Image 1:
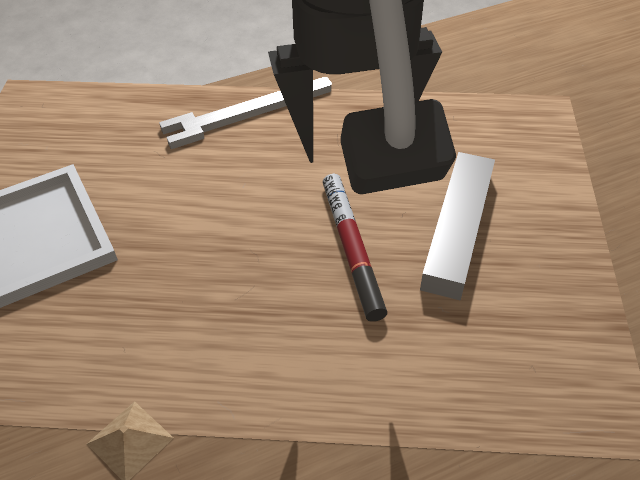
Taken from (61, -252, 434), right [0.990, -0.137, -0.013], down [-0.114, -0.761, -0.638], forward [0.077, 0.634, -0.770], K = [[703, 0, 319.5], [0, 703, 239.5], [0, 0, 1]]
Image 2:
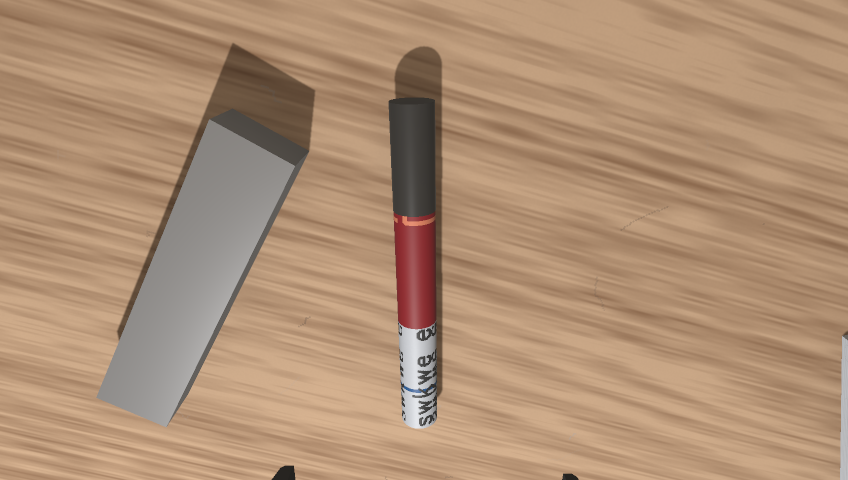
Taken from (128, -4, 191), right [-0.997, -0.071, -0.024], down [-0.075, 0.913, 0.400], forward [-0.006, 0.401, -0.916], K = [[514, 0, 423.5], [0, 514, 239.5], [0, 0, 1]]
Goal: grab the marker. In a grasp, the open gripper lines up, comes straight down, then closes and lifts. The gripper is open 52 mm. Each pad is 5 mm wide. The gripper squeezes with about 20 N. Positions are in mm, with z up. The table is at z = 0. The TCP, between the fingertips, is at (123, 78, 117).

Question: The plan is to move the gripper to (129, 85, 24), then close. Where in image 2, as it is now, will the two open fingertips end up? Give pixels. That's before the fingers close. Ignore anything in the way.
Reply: (342, 278) and (484, 281)

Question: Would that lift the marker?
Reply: No
